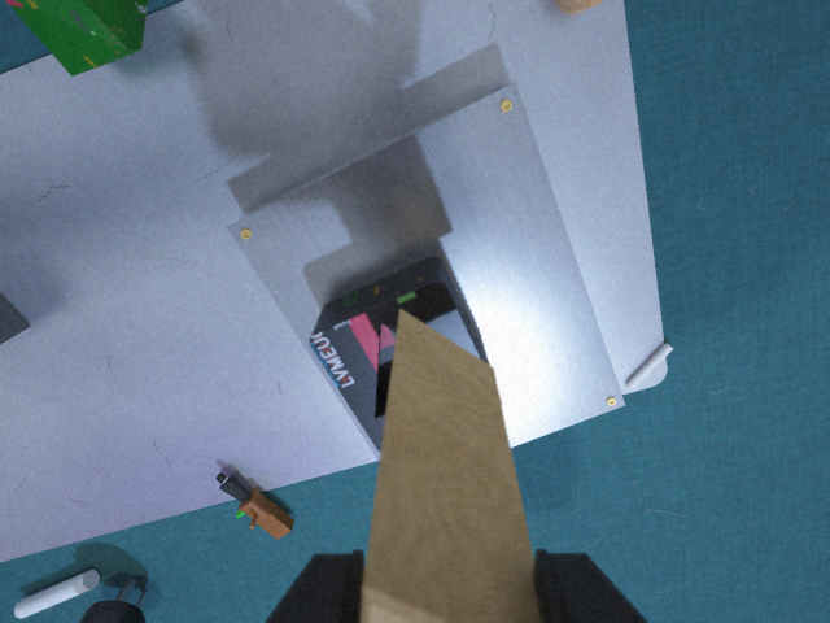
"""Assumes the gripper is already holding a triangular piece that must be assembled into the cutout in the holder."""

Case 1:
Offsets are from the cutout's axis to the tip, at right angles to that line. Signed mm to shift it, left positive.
6.6 mm
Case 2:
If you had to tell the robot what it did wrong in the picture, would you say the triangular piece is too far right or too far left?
I'd say it's too far right.
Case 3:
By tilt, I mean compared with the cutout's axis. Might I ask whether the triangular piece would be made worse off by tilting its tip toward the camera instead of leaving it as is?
Yes
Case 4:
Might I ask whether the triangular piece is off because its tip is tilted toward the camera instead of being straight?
Yes
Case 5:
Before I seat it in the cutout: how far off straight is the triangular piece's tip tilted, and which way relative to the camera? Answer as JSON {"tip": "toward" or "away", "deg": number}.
{"tip": "toward", "deg": 3}
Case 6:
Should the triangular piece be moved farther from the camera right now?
Yes
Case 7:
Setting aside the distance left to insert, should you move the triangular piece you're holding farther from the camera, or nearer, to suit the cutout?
Farther
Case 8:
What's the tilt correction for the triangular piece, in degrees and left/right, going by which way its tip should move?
3° left
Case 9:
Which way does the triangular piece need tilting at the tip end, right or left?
Left
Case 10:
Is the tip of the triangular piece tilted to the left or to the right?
The tip is tilted to the right.
